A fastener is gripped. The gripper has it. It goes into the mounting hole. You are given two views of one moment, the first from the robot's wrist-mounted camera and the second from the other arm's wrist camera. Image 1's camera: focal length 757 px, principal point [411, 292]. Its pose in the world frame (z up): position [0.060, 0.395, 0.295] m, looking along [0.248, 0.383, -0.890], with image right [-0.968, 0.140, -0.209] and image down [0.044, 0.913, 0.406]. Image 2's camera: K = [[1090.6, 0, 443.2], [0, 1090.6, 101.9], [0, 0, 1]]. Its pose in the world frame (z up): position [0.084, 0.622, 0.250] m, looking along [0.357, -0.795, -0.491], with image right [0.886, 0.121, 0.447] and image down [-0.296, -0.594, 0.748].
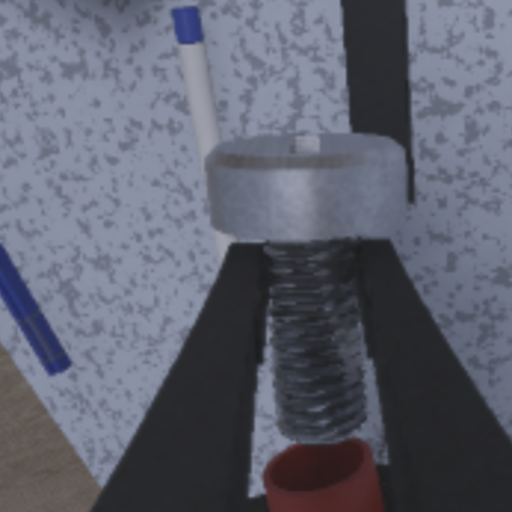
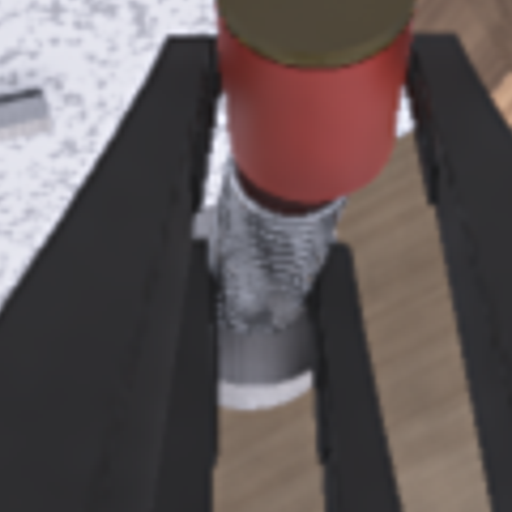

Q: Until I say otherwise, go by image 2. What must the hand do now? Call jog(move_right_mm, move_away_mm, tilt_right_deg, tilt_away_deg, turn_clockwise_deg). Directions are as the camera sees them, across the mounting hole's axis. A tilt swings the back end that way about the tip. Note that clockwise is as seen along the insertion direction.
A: jog(3.0, 1.0, 8, 1, 0)

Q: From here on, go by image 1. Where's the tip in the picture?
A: [322, 423]

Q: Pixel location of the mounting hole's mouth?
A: [317, 463]

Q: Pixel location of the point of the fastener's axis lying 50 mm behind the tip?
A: [308, 193]

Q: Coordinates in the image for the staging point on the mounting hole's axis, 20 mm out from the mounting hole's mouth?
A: [298, 381]

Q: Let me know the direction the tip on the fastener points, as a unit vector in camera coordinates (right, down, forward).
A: [0.02, 0.95, 0.32]

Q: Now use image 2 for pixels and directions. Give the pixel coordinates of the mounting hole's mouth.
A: [312, 127]

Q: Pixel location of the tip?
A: [291, 164]

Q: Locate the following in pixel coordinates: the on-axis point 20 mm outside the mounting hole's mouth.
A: [310, 191]

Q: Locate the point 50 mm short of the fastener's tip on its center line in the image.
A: [252, 297]

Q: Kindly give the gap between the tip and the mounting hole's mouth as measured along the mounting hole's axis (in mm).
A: 9.6 mm

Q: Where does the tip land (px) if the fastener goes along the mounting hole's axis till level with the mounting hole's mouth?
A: [291, 132]

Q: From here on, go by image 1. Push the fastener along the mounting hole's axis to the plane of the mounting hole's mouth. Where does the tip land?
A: [331, 462]

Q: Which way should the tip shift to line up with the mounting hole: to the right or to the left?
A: left

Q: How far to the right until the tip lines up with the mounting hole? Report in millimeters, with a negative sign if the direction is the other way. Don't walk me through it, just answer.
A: -3.0

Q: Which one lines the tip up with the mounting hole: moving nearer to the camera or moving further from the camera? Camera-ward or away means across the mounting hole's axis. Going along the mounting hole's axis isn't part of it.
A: further
